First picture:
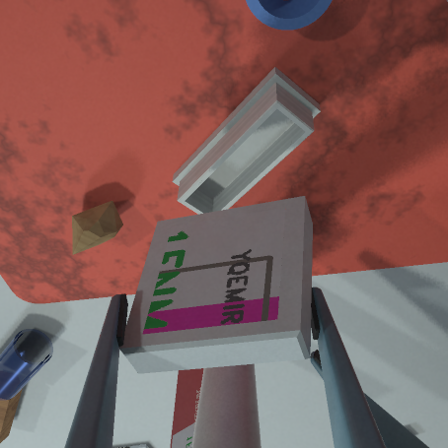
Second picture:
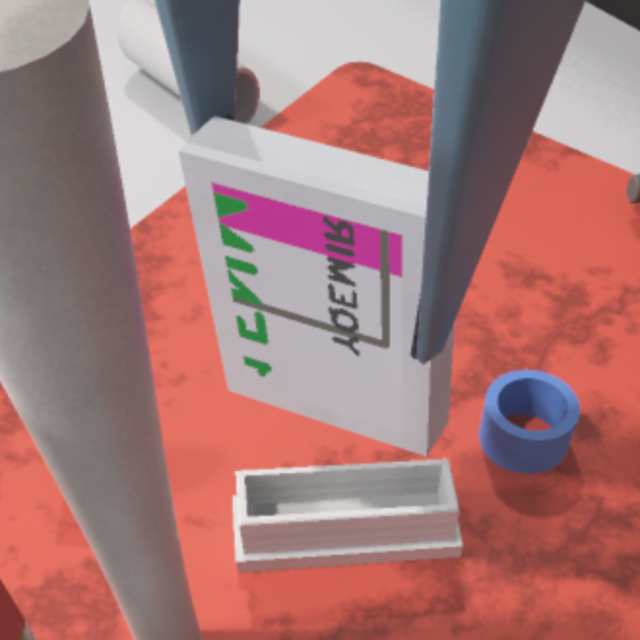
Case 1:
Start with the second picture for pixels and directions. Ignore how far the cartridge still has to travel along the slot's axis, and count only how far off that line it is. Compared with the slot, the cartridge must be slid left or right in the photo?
Right

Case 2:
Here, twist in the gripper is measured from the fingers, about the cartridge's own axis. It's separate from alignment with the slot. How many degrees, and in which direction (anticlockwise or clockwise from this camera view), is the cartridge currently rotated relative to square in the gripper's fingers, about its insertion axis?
18°, anticlockwise

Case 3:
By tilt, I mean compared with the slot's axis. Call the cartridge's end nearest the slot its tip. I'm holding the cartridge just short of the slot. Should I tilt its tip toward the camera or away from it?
Away from the camera.

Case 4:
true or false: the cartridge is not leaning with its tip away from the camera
true

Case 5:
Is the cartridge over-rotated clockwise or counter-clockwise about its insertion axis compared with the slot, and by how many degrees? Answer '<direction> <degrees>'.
clockwise 33

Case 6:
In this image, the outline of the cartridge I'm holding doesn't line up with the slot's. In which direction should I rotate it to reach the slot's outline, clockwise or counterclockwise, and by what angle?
Counterclockwise, 33°.

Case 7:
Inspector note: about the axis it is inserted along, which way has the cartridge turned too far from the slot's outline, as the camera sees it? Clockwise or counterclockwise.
clockwise

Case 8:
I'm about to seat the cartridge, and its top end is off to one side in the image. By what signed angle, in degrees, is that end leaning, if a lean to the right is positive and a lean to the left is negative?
-3°
